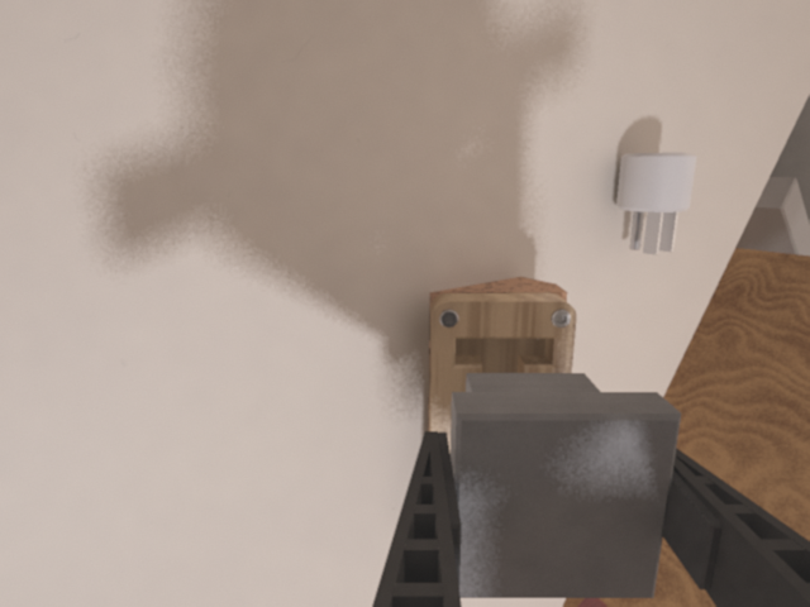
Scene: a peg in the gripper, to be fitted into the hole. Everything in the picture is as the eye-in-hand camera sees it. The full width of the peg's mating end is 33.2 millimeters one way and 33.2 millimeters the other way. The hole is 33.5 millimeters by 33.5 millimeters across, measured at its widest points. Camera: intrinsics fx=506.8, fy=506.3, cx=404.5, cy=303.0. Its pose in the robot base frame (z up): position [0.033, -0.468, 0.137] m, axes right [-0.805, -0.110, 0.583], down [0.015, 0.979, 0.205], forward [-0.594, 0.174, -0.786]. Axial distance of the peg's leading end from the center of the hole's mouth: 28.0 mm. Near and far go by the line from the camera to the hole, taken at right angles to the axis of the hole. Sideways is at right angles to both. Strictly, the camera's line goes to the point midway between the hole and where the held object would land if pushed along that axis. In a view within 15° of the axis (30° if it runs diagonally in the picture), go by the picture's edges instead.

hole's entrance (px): x=503, y=384
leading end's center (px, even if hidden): x=521, y=424
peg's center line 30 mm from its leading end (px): x=549, y=486
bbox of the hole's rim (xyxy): [453, 338, 554, 428]
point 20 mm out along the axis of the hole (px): x=515, y=411
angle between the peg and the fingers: 0°
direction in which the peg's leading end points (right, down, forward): [0.00, -0.25, 0.97]
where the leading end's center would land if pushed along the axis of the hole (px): x=503, y=385
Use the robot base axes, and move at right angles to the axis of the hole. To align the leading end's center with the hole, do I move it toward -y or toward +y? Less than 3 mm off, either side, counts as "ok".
ok
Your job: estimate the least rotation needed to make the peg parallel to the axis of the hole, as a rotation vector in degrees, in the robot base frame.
[0, 0, 0]
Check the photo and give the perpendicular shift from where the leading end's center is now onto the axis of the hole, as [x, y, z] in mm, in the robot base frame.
[0.0, -0.1, 0.0]
